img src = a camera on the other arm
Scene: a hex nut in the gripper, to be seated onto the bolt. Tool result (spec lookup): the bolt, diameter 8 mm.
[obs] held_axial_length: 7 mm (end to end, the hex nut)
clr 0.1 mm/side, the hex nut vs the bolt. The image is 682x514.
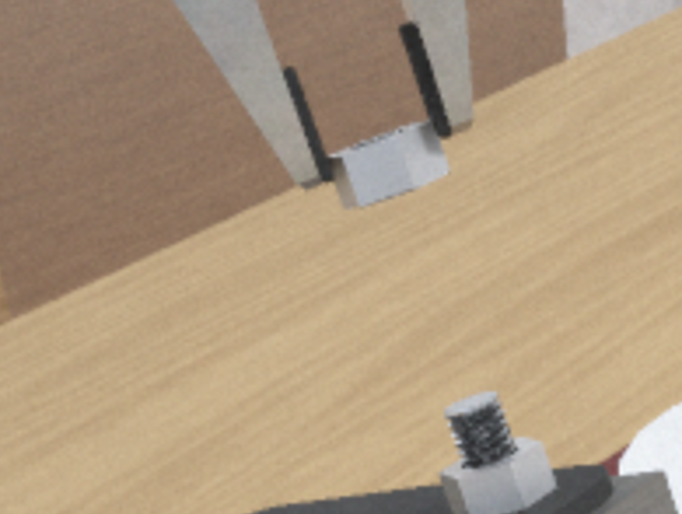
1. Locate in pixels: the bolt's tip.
[470, 402]

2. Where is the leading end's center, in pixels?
[396, 191]

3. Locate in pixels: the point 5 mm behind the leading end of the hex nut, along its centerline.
[383, 153]

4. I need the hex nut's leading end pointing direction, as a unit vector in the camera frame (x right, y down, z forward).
[0.33, 0.88, 0.34]

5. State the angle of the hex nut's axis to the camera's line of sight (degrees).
85 degrees

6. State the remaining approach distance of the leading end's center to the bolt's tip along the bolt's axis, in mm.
28.6 mm

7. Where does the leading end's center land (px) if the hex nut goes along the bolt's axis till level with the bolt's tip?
[470, 402]

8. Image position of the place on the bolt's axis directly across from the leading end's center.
[396, 191]

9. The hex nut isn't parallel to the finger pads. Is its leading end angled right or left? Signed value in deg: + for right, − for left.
0

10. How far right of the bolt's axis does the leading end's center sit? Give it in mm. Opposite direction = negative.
0.0

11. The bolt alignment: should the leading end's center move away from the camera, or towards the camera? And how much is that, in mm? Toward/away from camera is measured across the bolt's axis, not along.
Can't tell exactly from this view: somewhere between 7.0 mm towards and 3.0 mm away. A closer look or another angle would help.
